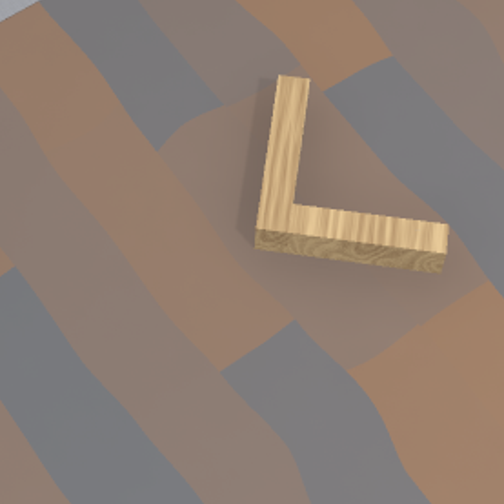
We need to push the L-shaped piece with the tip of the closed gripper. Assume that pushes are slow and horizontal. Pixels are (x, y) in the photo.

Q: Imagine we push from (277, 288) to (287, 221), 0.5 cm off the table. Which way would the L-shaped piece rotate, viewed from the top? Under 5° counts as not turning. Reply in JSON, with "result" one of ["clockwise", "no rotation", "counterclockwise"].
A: {"result": "clockwise"}
